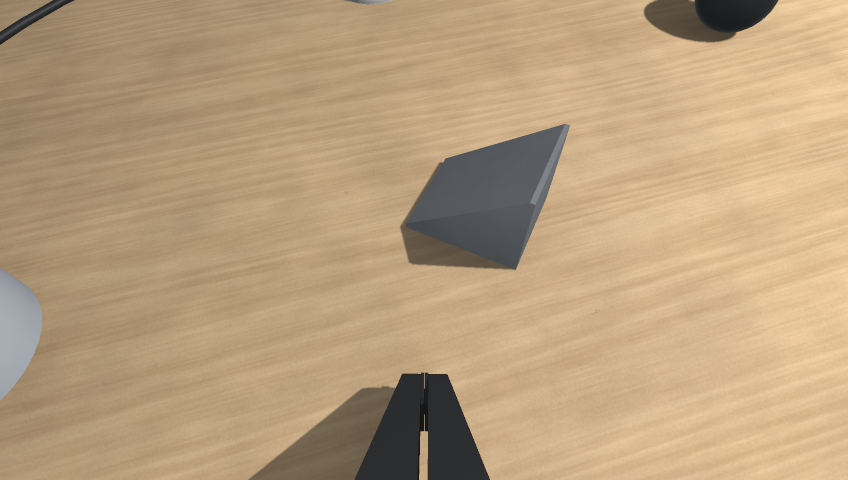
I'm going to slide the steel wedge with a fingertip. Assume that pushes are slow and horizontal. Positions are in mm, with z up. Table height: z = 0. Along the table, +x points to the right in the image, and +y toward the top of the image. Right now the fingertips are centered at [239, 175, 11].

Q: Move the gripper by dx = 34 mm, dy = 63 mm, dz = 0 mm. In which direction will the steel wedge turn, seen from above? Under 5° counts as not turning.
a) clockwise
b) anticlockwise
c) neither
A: b
